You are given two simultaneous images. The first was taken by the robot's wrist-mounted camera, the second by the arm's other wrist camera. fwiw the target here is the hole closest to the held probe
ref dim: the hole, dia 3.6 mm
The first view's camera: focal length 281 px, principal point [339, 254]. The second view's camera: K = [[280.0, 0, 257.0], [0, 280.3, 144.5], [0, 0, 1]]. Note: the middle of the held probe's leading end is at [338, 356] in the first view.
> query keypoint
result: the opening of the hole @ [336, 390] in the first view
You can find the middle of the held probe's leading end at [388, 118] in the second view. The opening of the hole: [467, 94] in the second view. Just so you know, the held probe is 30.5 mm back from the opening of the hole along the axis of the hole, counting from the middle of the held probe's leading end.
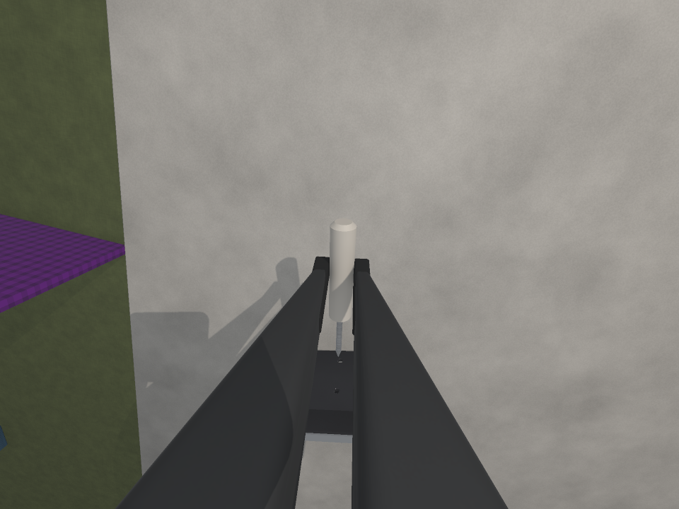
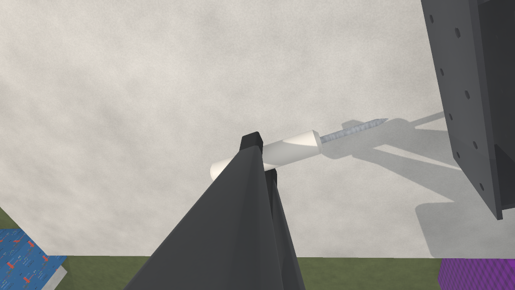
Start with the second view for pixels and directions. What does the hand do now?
Tilt the held probe's back end 9 degrees farther from the camera, pivoting on its leading end. Shift the held probe 0.8 mm down in the image and 4.1 mm farther from the camera. Then slide it straight in.
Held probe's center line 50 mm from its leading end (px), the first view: [340, 286]
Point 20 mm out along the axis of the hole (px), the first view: [334, 366]
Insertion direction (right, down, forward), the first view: [0.05, 0.93, 0.37]
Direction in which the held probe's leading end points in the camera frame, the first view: [-0.03, 0.87, 0.49]
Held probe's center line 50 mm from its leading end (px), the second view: [279, 153]
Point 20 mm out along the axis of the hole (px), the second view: [413, 112]
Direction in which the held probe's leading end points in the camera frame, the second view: [0.92, -0.31, -0.23]
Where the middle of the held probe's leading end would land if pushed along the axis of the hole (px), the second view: [469, 91]
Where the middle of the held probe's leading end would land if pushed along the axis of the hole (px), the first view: [340, 394]
